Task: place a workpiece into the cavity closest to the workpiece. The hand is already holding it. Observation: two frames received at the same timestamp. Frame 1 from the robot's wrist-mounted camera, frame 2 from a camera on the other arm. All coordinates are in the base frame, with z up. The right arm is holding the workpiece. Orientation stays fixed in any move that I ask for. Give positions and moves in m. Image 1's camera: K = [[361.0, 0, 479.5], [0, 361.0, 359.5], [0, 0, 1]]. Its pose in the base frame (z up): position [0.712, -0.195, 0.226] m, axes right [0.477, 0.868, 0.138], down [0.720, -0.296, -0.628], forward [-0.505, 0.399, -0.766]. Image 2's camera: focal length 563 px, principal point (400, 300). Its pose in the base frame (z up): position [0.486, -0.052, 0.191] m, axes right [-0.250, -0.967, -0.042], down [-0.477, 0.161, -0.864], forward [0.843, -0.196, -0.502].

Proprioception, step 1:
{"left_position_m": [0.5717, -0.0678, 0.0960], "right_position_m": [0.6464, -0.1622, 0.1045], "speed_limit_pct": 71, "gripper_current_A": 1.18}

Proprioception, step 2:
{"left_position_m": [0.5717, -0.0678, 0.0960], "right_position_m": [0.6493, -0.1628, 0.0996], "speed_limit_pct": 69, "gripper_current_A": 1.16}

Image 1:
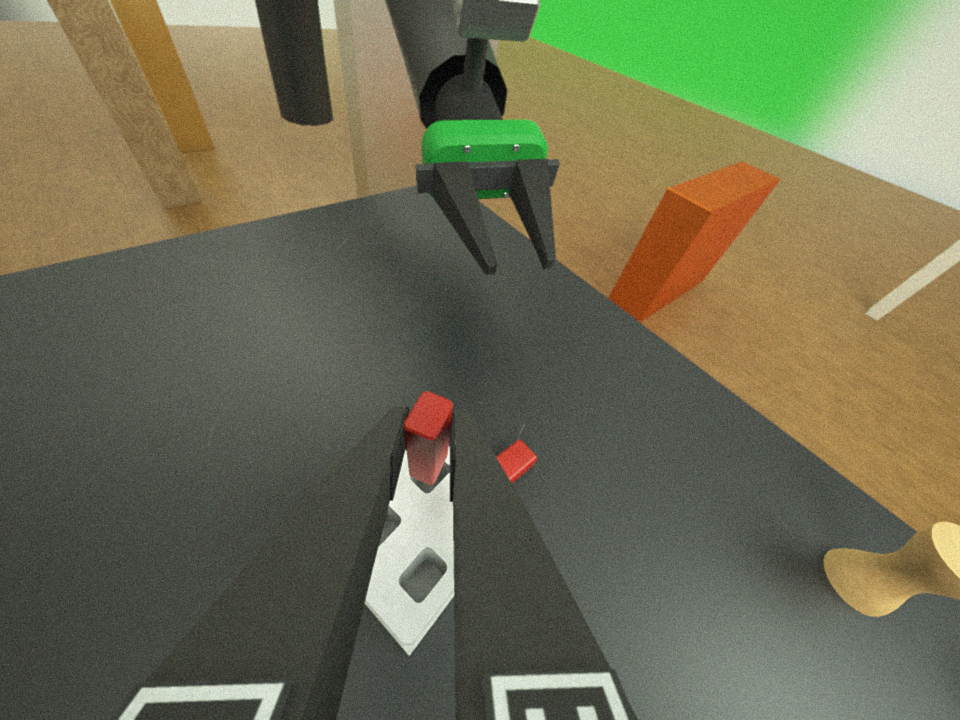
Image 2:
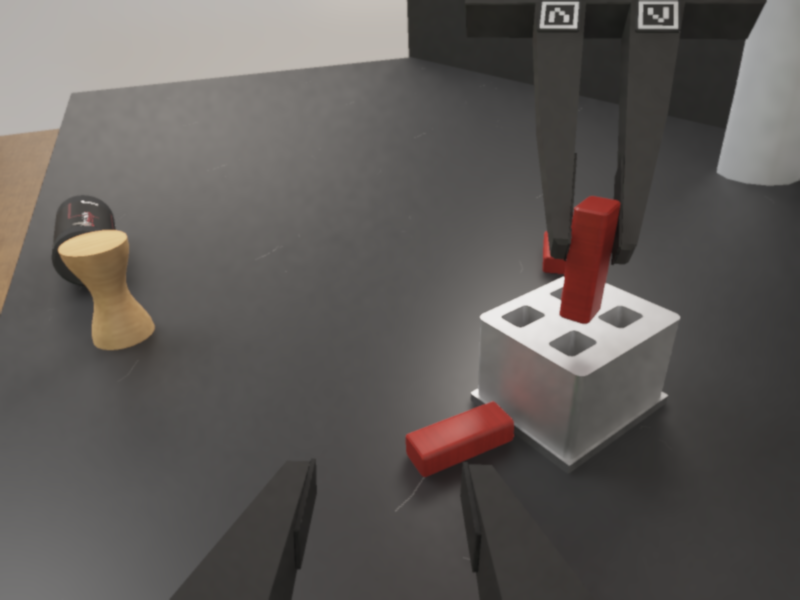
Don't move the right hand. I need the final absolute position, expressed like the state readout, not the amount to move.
[0.6493, -0.1628, 0.0996]

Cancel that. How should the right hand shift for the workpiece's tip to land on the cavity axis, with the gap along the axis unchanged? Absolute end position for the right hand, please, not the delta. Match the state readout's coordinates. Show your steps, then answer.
Now at [0.6493, -0.1628, 0.0996]
Move by [-0.0007, 0.0017, 0.0000]
x: 0.6493 - 0.0007 = 0.6486
y: -0.1628 + 0.0017 = -0.1611
z: 0.0996 + 0.0000 = 0.0996
=> [0.6486, -0.1611, 0.0996]
